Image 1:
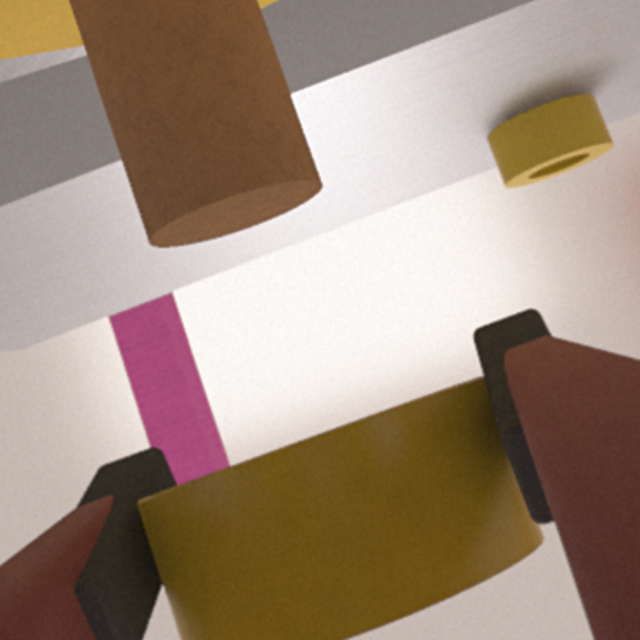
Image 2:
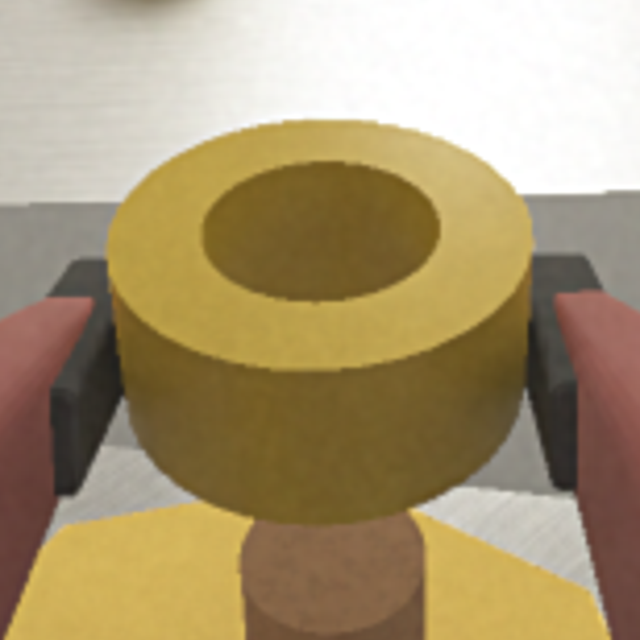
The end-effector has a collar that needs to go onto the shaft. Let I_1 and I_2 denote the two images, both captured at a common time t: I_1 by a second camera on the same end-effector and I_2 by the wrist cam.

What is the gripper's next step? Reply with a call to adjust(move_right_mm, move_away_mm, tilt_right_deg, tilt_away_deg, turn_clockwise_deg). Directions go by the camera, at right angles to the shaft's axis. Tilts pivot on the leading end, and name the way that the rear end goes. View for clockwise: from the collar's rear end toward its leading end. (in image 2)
adjust(0.0, 0.0, 0, 0, 0)
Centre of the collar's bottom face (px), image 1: (313, 437)
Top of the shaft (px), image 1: (237, 214)
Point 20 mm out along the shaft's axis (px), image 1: (298, 393)
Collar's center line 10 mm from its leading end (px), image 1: (345, 530)
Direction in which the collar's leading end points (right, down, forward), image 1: [-0.34, -0.93, 0.15]
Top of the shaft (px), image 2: (333, 554)
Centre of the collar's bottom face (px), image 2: (326, 373)
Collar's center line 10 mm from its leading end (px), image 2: (323, 291)
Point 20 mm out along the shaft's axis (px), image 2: (327, 411)
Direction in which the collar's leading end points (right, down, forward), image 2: [0.00, 0.87, 0.49]
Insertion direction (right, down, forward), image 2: [0.00, 0.87, 0.49]
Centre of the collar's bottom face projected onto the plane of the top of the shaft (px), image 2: (333, 553)
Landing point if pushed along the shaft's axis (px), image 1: (237, 214)
